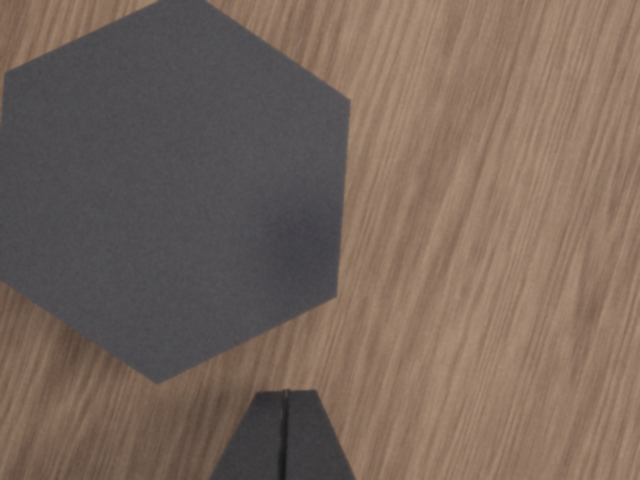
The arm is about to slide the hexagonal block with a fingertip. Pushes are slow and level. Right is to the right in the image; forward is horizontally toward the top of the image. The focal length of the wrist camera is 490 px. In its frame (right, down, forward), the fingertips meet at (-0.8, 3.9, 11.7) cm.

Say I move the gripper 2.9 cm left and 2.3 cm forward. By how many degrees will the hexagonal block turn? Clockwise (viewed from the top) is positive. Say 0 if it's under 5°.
21

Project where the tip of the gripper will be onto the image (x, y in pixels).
(163, 307)

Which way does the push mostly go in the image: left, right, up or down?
left

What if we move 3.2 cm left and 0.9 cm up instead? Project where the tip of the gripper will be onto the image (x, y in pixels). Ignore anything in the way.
(140, 420)
